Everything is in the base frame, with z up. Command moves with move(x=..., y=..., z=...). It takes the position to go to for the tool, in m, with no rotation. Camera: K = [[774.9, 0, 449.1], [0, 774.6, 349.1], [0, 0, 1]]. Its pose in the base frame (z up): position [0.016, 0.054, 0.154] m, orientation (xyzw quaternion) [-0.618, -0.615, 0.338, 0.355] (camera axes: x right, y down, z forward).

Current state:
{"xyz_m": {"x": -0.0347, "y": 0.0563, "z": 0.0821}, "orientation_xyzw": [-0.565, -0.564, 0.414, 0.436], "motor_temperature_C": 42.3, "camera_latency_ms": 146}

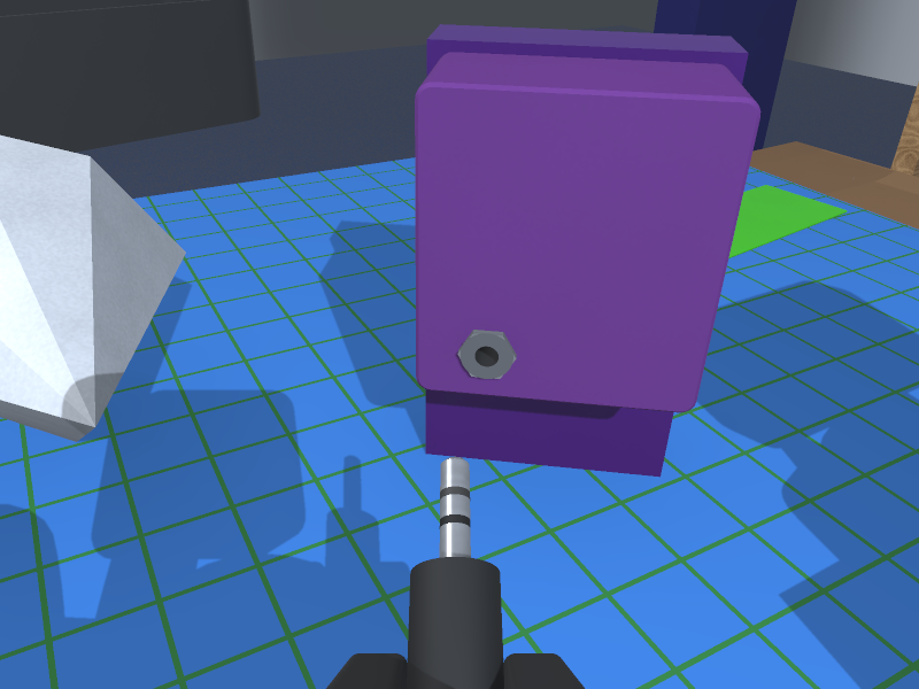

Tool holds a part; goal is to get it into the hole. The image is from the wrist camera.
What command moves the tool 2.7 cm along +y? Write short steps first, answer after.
Now at {"x": -0.0347, "y": 0.0563, "z": 0.0821}
Move by {"x": 0.0000, "y": 0.0270, "z": 0.0000}
x: -0.0347 + 0.0000 = -0.0347
y: 0.0563 + 0.0270 = 0.0833
z: 0.0821 + 0.0000 = 0.0821
So: move(x=-0.0347, y=0.0833, z=0.0821)

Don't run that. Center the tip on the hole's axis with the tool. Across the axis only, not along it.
move(x=-0.0346, y=0.0568, z=0.0708)

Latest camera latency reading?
146 ms
